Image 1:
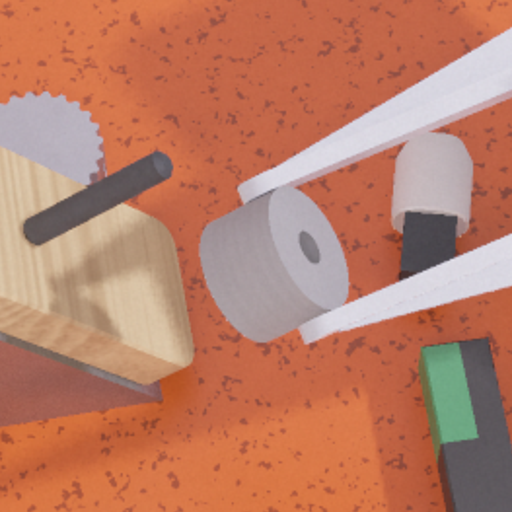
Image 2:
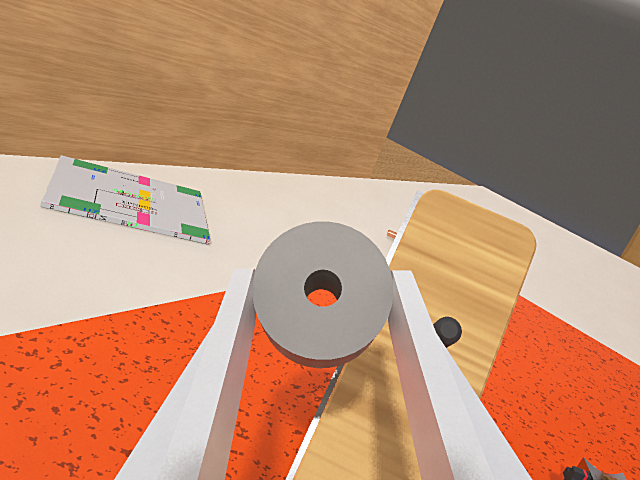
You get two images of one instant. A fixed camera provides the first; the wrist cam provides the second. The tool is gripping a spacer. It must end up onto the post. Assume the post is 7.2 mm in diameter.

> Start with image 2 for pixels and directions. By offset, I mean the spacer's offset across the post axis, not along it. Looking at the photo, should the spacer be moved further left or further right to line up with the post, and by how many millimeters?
Further right, 32.4 mm

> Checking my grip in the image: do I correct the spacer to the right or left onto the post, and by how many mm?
Right, 32.4 mm

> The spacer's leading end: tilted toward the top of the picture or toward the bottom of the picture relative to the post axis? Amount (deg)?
0°

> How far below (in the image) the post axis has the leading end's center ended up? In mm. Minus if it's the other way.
-4.7

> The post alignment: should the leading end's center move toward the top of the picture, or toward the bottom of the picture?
down
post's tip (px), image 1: (167, 162)
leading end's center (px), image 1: (240, 281)
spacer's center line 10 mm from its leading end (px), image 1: (275, 264)
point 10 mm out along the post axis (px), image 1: (201, 144)
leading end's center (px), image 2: (321, 305)
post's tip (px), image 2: (449, 329)
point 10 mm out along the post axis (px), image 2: (458, 323)
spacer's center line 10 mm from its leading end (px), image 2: (322, 297)
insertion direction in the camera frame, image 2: [-0.01, 0.30, 0.95]
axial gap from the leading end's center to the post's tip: 7.3 mm
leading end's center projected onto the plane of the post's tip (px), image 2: (320, 311)
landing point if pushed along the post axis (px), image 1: (214, 294)
